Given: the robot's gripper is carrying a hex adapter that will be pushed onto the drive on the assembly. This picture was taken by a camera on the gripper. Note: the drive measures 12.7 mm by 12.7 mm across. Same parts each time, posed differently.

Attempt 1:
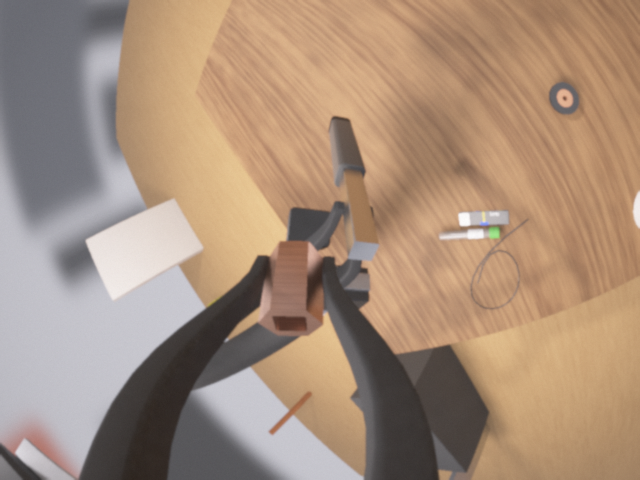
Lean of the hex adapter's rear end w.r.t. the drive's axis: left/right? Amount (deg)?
Left, 1°
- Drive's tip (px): x=363, y=251
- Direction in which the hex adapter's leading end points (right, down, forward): [0.00, -0.70, 0.71]

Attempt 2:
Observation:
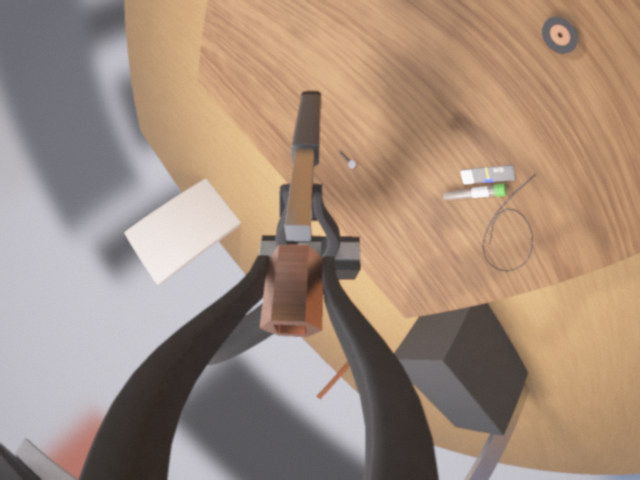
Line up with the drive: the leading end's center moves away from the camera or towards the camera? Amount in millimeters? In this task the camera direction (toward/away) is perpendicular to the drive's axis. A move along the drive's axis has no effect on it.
0.0 mm
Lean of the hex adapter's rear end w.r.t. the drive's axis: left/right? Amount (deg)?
0°
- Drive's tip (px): x=297, y=233
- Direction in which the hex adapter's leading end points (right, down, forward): [0.02, -0.81, 0.59]

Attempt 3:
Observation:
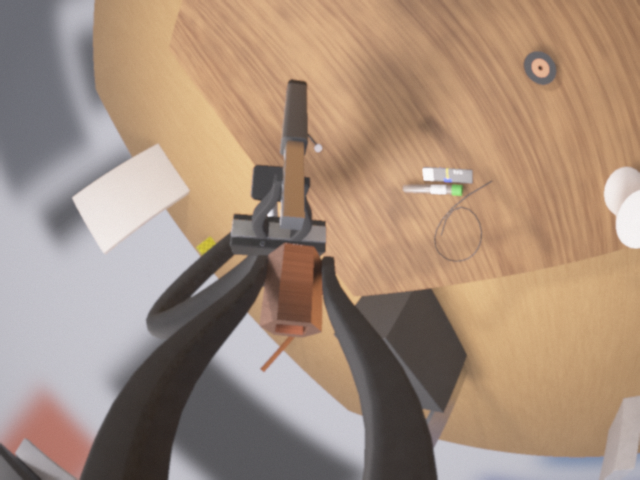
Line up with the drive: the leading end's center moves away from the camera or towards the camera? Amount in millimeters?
Away, 12.2 mm
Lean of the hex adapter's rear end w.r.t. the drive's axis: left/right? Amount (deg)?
Left, 4°
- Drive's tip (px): x=291, y=223
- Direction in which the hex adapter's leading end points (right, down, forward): [0.02, -0.81, 0.59]

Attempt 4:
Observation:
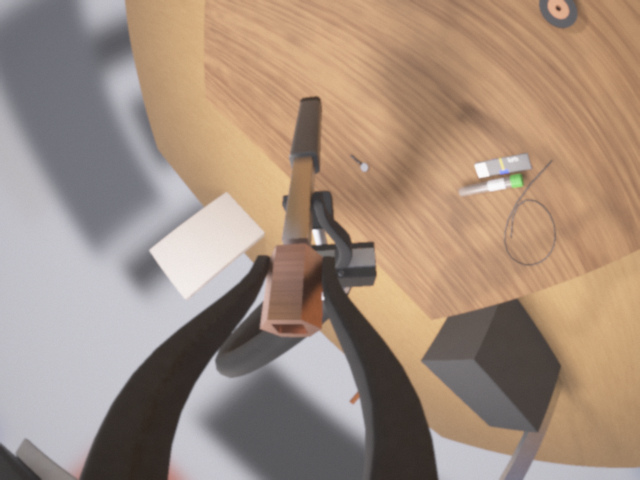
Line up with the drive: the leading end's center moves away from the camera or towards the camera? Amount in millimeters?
Towards, 0.1 mm
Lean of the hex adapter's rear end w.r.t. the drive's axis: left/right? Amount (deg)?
0°
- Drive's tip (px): x=296, y=246
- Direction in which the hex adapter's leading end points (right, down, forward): [0.02, -0.80, 0.60]

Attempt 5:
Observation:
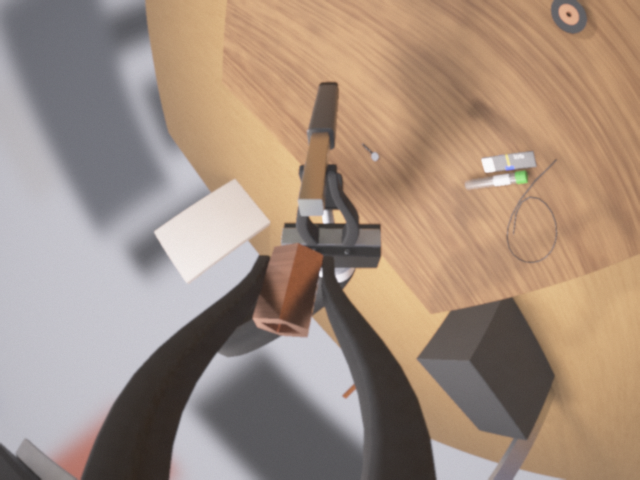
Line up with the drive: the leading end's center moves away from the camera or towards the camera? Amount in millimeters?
Towards, 4.7 mm
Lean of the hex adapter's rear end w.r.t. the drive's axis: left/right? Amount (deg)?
Left, 5°
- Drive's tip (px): x=310, y=207
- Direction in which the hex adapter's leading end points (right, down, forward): [0.17, -0.80, 0.57]

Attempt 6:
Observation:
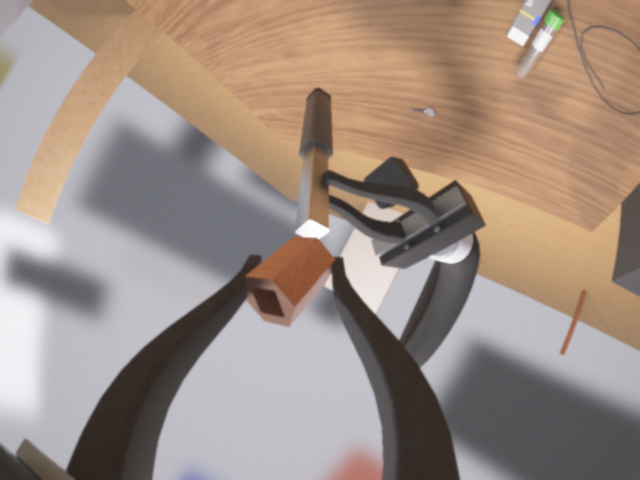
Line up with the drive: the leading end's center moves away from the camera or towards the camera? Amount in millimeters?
Towards, 1.8 mm
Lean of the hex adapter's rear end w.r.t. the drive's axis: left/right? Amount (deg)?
Left, 27°
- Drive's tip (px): x=312, y=231
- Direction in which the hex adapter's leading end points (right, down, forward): [0.45, -0.44, 0.78]

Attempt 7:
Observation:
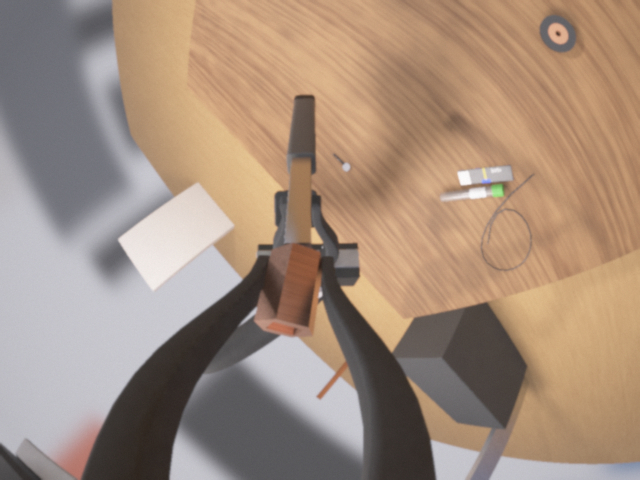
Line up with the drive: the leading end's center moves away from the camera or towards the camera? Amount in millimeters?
0.0 mm
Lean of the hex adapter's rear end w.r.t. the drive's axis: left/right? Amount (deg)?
Left, 8°
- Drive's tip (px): x=298, y=250
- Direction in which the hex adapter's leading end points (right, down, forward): [0.13, -0.81, 0.58]
